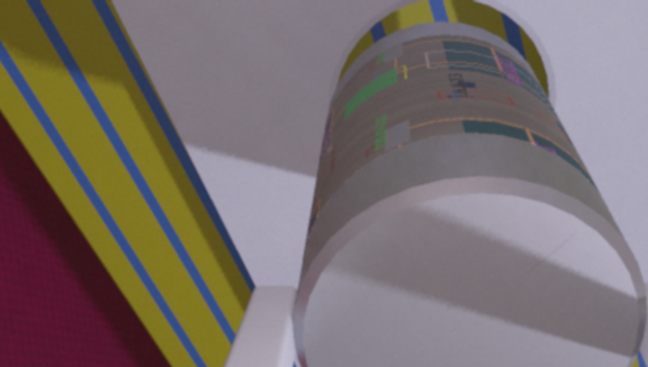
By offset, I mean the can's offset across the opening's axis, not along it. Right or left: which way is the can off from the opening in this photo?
It's off to the left.
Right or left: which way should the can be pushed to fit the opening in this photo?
It should be pushed to the right.
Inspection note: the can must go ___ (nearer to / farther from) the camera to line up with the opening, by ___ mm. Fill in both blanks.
Farther from, 0.9 mm
